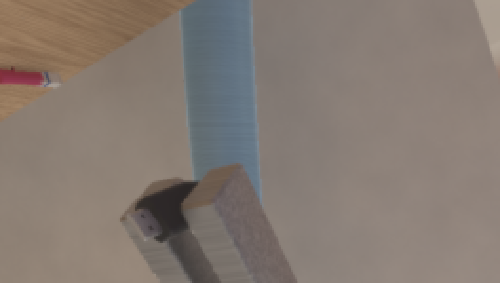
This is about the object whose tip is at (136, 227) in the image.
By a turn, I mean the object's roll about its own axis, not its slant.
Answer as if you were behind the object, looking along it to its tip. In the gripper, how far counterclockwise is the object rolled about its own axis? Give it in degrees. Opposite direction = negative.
-21.3
